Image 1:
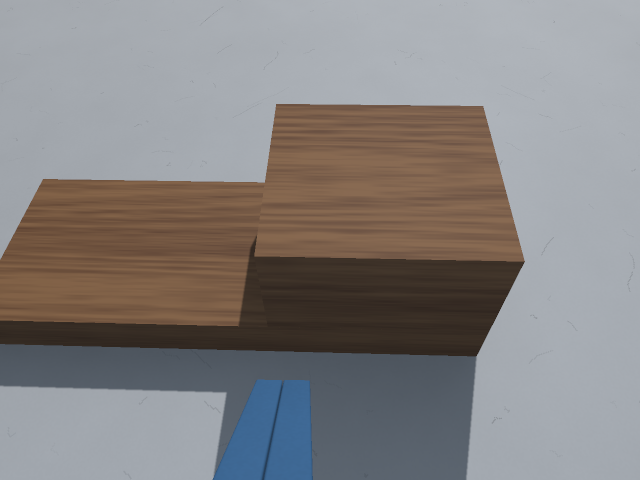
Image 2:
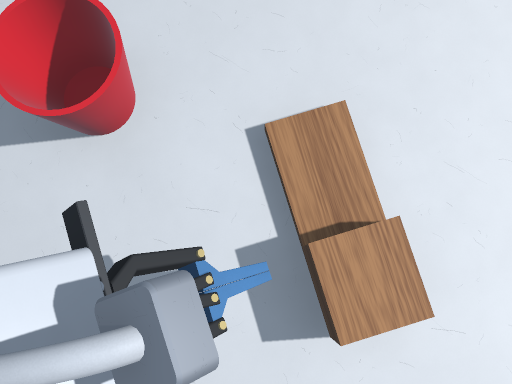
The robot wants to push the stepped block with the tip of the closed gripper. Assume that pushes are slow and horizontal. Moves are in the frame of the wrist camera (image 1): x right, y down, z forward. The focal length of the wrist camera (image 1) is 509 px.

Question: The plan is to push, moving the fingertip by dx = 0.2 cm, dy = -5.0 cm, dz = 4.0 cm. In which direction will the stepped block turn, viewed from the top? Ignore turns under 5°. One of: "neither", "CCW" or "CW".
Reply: neither

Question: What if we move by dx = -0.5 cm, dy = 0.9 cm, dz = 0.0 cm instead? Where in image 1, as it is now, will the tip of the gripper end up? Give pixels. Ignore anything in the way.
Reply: (258, 461)

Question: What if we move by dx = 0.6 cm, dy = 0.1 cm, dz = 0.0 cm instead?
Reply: (313, 425)

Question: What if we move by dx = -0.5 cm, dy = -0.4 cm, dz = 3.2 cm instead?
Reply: (273, 363)

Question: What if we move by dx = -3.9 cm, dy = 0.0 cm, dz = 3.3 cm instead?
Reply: (152, 378)
